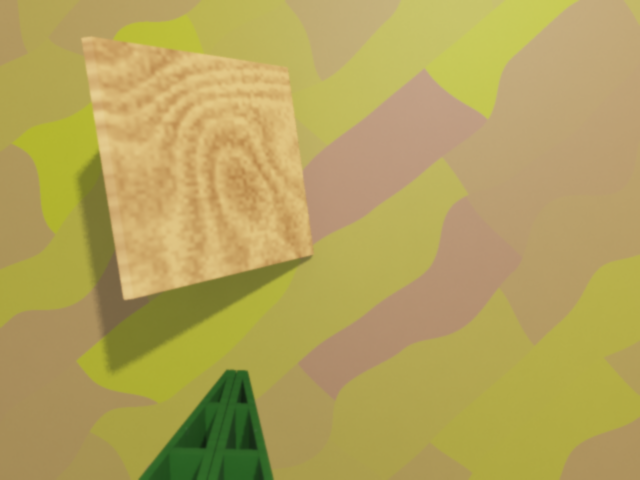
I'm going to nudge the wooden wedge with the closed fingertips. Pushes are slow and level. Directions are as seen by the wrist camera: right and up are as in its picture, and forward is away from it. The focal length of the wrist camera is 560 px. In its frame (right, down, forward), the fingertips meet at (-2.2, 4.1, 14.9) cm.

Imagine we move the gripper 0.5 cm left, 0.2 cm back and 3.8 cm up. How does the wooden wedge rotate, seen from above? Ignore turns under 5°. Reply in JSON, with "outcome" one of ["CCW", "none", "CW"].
{"outcome": "none"}

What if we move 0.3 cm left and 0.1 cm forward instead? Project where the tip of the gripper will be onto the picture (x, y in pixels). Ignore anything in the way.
(228, 394)

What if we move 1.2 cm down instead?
(237, 442)

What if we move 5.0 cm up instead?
(237, 207)

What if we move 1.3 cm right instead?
(286, 396)

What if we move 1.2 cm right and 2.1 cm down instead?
(282, 474)

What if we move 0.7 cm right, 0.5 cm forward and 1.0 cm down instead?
(264, 426)
